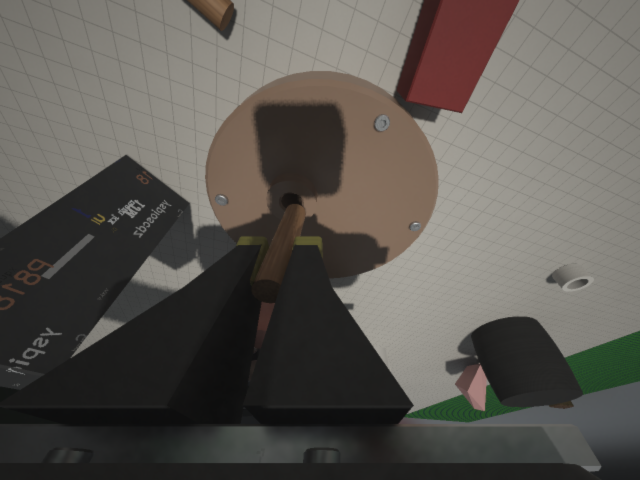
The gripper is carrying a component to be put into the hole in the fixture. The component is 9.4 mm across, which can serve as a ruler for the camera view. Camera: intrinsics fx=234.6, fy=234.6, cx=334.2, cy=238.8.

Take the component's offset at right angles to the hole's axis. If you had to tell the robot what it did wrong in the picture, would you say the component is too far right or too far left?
I'd say it's too far right.
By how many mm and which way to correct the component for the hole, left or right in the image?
2.9 mm left
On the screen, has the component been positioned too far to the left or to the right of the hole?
It has been positioned too far to the right.
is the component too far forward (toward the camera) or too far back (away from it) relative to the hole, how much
too far back, 2.1 mm
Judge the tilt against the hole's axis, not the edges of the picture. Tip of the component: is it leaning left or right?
Right.
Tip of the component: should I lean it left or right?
Left.
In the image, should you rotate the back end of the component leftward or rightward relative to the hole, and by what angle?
Rightward, 4°
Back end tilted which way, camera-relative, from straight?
Toward the camera.
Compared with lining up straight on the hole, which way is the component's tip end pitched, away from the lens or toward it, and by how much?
Away from the lens, 10°
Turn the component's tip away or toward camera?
toward
